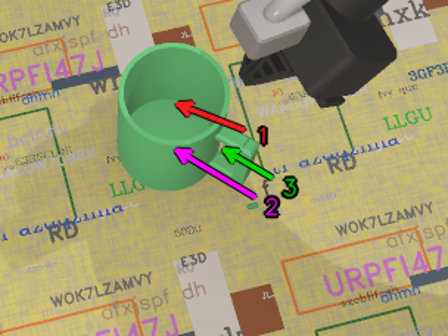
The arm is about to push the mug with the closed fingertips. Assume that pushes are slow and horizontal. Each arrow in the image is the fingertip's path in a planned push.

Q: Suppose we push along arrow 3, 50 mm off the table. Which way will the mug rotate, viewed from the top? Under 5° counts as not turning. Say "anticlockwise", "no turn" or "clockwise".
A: no turn
